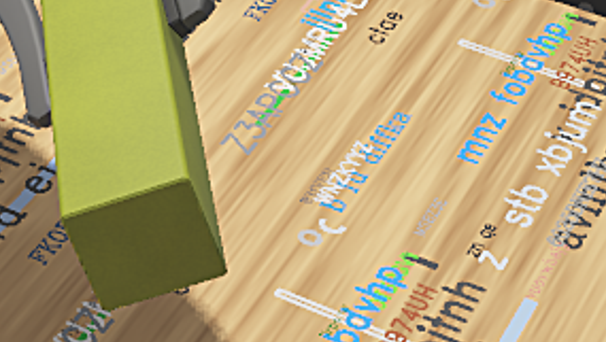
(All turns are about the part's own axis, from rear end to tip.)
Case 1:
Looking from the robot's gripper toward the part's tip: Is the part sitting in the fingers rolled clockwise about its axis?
No
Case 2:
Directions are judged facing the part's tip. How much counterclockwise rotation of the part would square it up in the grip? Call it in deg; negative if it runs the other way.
19
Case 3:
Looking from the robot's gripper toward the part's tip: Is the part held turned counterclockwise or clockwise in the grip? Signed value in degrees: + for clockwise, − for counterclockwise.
-19
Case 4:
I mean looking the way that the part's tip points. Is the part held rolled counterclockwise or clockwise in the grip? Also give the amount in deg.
Counterclockwise, 19 degrees
